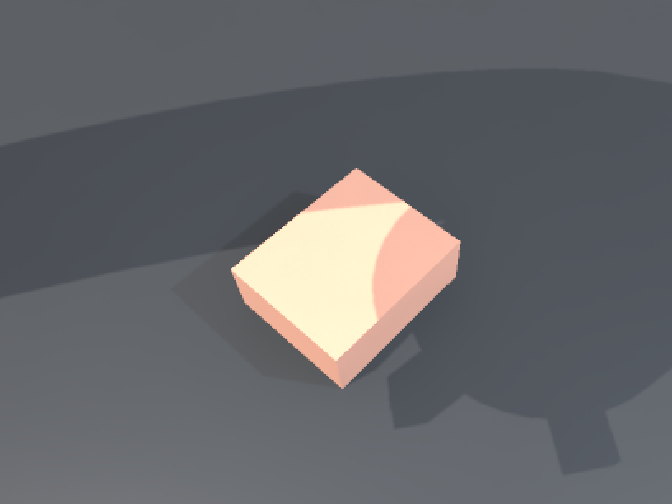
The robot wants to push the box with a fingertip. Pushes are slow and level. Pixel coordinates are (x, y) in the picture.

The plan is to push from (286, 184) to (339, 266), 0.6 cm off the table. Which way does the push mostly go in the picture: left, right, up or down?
down

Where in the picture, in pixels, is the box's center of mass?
(349, 272)

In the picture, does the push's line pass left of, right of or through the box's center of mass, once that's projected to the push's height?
Through it

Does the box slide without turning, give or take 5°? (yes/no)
yes
